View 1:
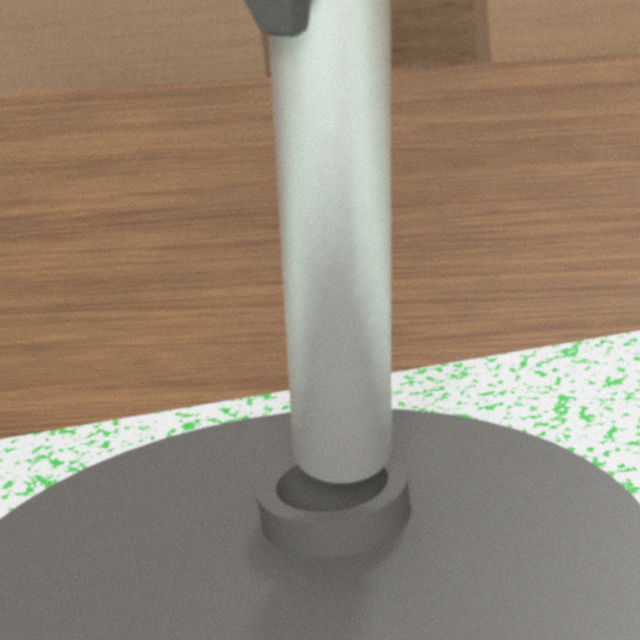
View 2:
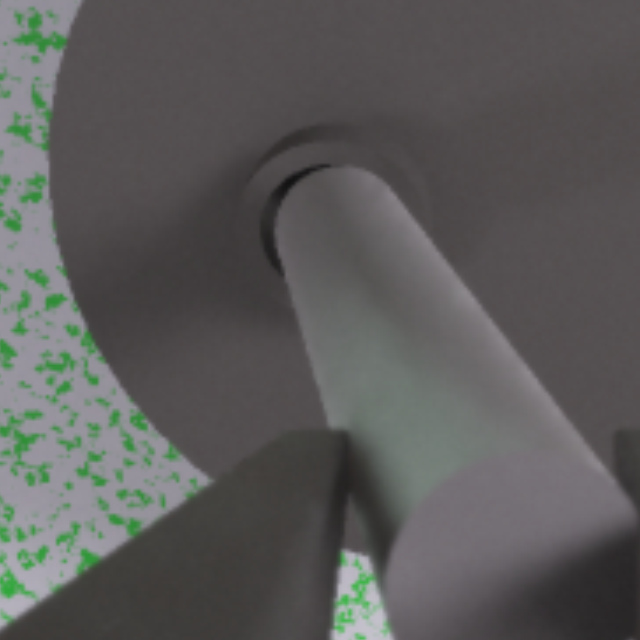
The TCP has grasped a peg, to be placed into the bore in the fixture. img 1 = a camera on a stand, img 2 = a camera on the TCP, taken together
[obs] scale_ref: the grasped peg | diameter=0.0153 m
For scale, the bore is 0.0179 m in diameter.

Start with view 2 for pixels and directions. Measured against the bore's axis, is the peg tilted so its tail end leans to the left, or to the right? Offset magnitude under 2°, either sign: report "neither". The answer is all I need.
right
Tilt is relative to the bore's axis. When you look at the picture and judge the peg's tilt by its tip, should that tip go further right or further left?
The tip should go further right.
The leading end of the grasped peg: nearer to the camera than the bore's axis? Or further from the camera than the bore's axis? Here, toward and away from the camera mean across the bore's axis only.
nearer
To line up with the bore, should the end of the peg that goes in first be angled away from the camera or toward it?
toward
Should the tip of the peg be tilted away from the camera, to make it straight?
No
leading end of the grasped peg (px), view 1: x=342, y=447
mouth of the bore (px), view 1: x=332, y=482
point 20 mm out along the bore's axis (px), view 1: x=317, y=369
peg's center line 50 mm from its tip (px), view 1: x=334, y=183
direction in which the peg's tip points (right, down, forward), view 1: [-0.02, 0.74, 0.67]
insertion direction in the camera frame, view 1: [0.08, 0.89, 0.44]
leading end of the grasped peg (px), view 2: x=340, y=229
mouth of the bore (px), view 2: x=332, y=231
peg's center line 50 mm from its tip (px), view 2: x=401, y=349
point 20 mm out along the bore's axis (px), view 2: x=313, y=304
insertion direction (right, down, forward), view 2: [0.01, -0.28, 0.96]
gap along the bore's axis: 7.9 mm
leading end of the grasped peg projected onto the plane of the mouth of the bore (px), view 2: x=346, y=203
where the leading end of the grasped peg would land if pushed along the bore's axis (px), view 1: x=347, y=491
